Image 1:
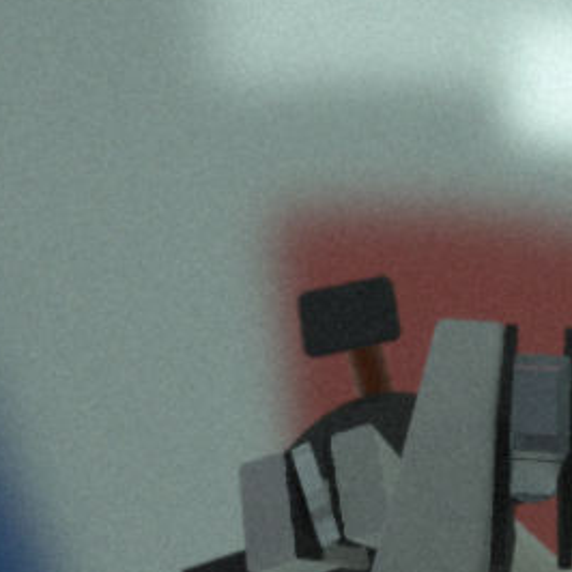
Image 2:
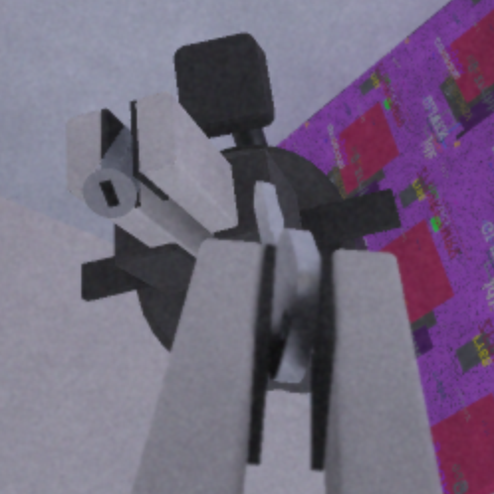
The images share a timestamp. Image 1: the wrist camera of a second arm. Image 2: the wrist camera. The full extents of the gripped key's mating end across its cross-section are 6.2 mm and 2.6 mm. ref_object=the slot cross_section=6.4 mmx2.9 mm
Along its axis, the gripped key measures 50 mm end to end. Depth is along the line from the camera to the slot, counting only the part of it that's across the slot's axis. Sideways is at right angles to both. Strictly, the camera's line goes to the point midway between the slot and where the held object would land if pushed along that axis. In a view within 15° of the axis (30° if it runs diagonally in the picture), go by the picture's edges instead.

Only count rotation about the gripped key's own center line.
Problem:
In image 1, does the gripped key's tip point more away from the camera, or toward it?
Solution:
toward

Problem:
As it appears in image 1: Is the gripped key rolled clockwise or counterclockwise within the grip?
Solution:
counterclockwise

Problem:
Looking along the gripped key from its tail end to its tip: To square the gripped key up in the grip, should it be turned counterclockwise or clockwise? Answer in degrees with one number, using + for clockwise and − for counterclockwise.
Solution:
-9
